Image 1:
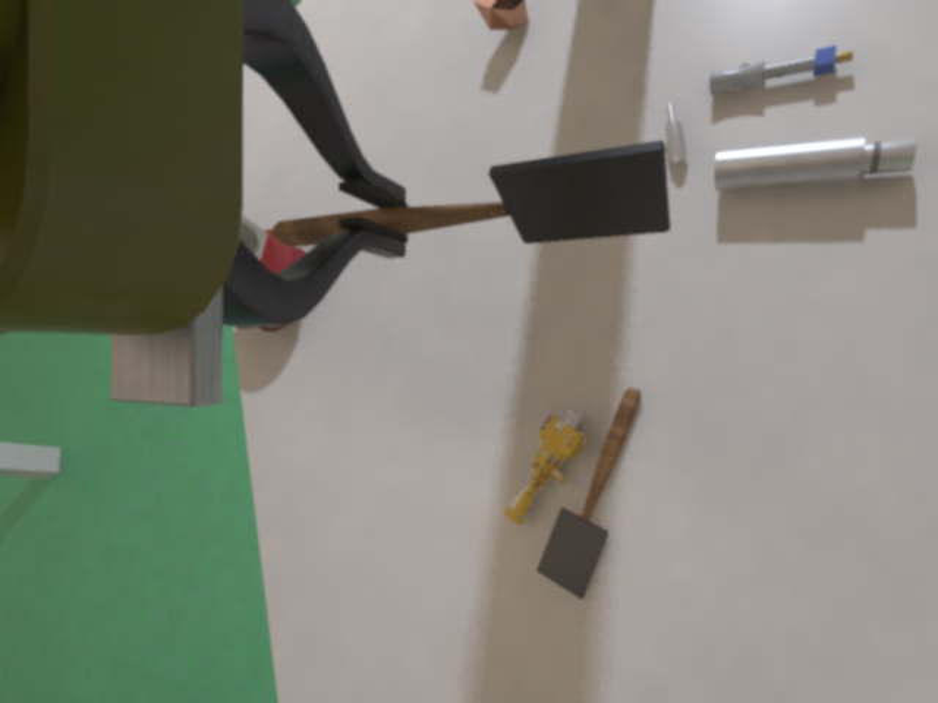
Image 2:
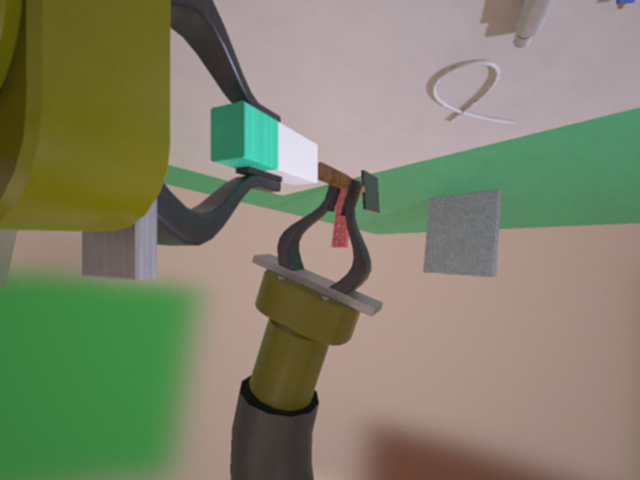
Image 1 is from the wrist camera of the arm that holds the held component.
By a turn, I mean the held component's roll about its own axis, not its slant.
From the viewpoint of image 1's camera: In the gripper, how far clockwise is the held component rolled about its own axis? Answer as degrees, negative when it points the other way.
22
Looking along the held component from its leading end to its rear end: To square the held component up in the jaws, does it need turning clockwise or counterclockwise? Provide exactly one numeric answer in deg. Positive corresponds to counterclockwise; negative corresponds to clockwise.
-22
